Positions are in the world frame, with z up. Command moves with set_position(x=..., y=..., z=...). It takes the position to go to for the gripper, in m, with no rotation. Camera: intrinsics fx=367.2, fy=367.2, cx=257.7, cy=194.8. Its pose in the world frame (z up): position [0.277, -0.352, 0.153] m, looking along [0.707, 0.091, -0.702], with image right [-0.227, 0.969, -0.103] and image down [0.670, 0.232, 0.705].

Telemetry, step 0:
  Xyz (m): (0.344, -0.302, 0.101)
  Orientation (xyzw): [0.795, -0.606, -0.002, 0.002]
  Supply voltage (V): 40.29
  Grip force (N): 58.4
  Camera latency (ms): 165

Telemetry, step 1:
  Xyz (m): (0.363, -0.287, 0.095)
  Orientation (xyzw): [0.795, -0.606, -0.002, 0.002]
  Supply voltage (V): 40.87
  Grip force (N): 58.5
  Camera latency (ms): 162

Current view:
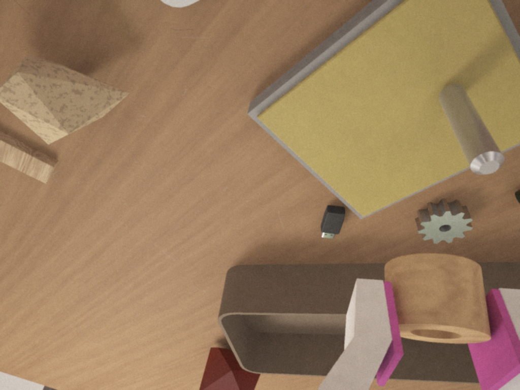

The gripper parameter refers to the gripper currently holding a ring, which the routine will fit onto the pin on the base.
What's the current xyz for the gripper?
(0.363, -0.287, 0.095)

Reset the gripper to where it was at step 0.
set_position(x=0.344, y=-0.302, z=0.101)

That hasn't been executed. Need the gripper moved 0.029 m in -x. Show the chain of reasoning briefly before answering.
Now at (0.363, -0.287, 0.095)
Move by (-0.029, 0.000, 0.000)
x: 0.363 - 0.029 = 0.334
y: -0.287 + 0.000 = -0.287
z: 0.095 + 0.000 = 0.095
So: set_position(x=0.334, y=-0.287, z=0.095)
